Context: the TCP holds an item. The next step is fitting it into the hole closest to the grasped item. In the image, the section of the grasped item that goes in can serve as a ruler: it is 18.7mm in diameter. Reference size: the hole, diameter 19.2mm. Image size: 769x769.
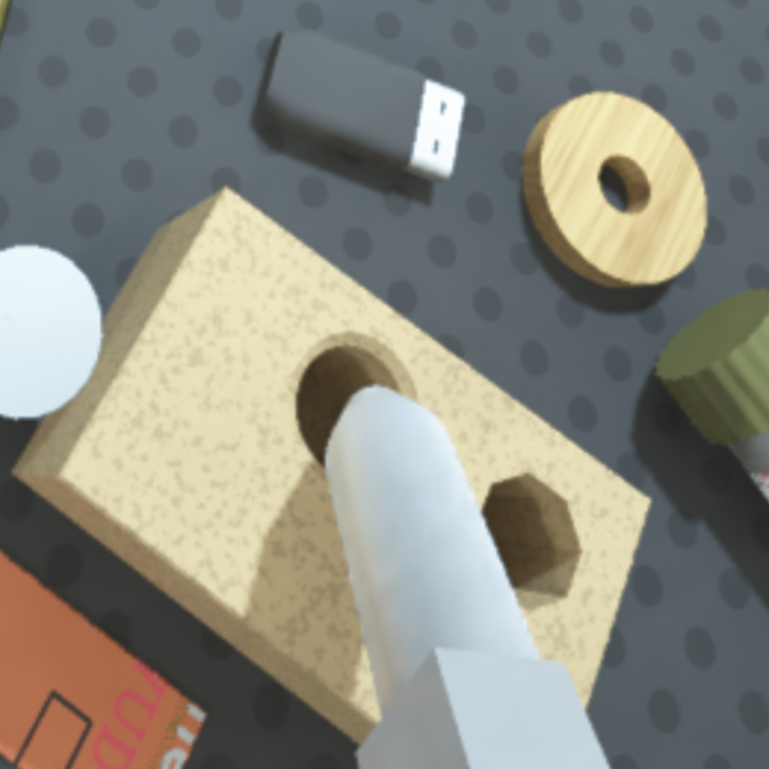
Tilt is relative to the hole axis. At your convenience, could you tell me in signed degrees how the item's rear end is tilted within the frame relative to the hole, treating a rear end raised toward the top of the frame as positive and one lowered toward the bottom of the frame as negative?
-29°
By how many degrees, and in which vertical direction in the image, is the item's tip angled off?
29° up
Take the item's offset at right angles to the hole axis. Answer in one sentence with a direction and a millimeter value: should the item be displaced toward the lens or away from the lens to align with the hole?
It should be displaced 1.0 mm away from the lens.
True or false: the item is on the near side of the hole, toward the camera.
True
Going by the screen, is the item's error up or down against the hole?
The error is down on the screen.
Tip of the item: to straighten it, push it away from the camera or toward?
Toward
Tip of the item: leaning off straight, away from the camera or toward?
Away
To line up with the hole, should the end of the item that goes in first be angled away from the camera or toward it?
toward
